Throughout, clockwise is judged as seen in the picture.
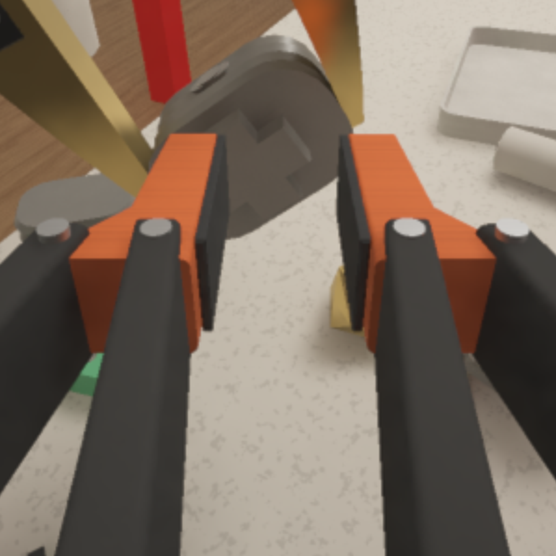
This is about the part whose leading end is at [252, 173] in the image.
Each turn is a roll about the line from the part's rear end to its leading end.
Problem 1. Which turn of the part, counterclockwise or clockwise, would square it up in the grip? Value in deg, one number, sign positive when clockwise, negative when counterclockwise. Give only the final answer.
8.8
